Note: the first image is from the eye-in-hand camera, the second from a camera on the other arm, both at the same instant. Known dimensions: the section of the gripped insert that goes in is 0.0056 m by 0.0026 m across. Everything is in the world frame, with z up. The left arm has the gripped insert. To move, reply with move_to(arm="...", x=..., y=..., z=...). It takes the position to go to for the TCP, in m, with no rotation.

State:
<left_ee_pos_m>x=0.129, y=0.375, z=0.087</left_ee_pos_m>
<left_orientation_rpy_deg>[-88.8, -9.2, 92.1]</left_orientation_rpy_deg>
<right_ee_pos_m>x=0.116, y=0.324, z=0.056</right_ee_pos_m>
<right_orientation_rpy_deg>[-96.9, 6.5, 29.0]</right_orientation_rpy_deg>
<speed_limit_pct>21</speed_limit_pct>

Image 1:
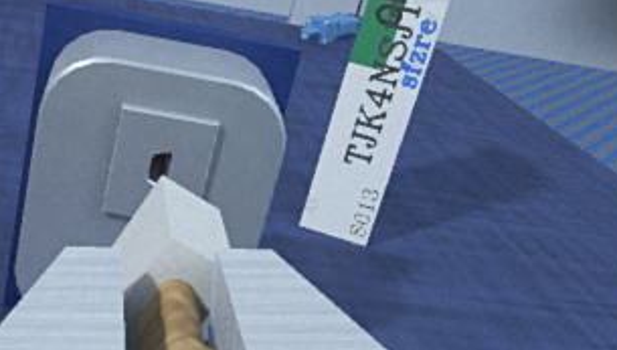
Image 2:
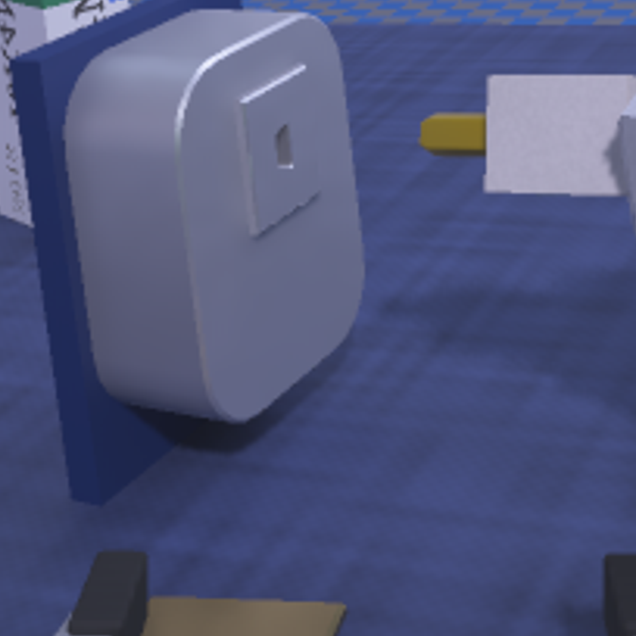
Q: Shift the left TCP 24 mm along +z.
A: move_to(arm="left", x=0.129, y=0.375, z=0.111)
